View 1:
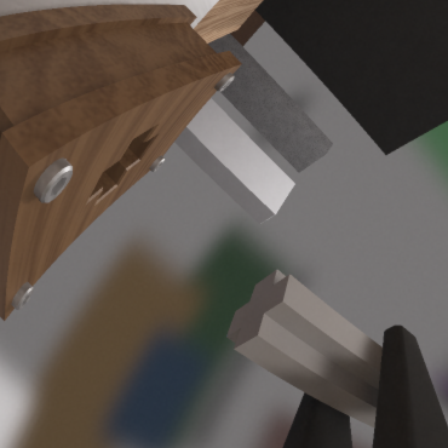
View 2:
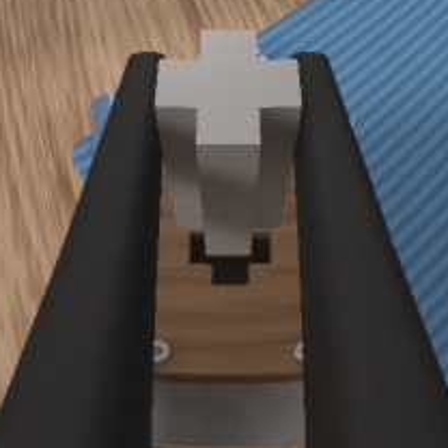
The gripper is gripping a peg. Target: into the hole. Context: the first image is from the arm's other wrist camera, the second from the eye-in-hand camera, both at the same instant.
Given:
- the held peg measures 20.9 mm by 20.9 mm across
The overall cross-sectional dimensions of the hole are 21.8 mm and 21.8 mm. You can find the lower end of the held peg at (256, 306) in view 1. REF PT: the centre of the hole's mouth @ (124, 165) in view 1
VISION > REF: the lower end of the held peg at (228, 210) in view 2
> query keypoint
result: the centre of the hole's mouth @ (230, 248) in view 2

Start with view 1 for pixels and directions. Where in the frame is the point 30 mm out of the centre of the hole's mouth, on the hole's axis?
(218, 254)
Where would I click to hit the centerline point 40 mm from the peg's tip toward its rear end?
(366, 382)
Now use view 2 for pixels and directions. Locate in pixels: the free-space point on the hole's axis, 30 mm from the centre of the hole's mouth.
(231, 207)
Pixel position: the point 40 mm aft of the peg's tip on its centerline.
(228, 113)
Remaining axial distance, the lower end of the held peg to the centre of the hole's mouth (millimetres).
43.4 mm
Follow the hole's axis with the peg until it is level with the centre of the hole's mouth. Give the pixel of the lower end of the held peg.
(228, 269)
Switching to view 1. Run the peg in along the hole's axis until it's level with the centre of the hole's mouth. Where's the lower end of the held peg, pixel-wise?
(108, 176)
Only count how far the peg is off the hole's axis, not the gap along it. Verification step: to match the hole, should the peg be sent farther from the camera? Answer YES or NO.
YES
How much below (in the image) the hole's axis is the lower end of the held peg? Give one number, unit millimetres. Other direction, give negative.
+3.9
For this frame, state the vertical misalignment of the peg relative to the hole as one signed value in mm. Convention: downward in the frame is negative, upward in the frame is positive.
-3.9 mm
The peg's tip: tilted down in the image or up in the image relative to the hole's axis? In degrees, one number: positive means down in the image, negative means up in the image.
0
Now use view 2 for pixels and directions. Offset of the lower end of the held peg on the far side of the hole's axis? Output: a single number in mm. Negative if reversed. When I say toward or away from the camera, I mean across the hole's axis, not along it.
-6.4
